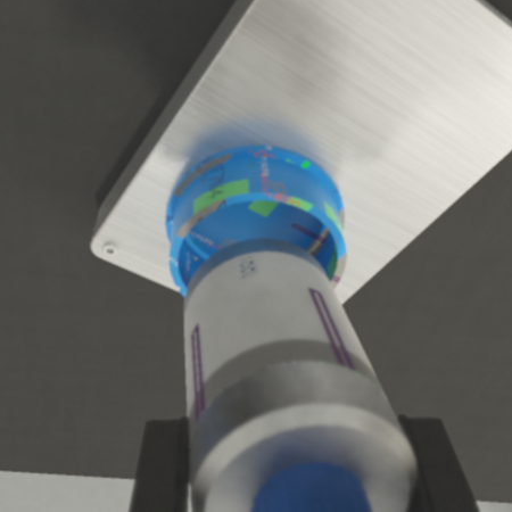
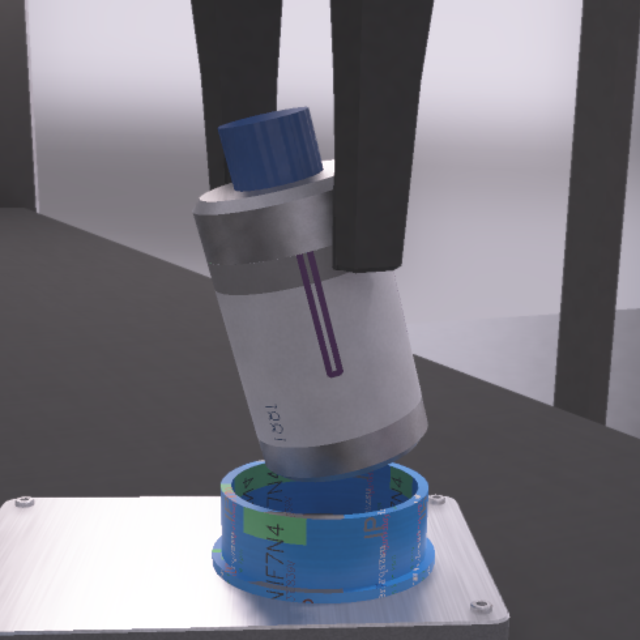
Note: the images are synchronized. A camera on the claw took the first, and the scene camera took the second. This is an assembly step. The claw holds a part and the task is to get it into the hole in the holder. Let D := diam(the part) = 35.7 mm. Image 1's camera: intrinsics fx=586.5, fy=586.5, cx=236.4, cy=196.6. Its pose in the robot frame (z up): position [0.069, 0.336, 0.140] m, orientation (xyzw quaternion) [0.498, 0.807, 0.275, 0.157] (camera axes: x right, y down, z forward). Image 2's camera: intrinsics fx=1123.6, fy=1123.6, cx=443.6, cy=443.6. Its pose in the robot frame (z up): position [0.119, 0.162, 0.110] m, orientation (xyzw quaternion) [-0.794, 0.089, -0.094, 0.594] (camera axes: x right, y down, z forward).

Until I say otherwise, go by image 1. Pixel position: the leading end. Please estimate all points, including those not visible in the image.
(257, 300)

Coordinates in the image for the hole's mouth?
(257, 264)

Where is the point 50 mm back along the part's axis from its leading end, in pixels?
(297, 463)

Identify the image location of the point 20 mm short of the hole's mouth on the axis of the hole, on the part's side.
(262, 326)

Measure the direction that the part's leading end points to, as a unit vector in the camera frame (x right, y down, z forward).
[-0.10, -0.38, 0.92]

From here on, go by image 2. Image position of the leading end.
(348, 449)

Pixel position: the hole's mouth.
(325, 483)

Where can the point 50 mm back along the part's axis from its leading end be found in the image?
(289, 220)

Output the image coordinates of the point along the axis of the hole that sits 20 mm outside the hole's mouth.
(327, 392)

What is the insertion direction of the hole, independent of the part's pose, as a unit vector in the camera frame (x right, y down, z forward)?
[-0.04, 0.96, 0.28]

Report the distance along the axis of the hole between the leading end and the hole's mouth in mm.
6.9 mm

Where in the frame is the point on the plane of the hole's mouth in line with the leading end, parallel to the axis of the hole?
(347, 479)

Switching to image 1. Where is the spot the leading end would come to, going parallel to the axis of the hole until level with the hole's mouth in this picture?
(255, 280)

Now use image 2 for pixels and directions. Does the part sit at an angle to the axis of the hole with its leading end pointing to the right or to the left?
right

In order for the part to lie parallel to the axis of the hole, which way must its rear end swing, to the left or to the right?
right

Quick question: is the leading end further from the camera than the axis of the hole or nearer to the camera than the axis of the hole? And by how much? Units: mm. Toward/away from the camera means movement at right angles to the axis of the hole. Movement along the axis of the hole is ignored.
further, 3.1 mm

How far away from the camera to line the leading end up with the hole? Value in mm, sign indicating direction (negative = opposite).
-3.1

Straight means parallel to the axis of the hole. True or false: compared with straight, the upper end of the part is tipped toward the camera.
True

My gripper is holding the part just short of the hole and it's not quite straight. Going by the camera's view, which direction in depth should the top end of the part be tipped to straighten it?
Away from the camera

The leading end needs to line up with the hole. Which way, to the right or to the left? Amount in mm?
left, 4.8 mm

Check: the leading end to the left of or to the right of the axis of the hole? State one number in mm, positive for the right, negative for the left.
4.8

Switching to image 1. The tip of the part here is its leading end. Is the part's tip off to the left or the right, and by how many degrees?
The left, 6°

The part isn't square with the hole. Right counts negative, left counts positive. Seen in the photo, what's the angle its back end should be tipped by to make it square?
6°
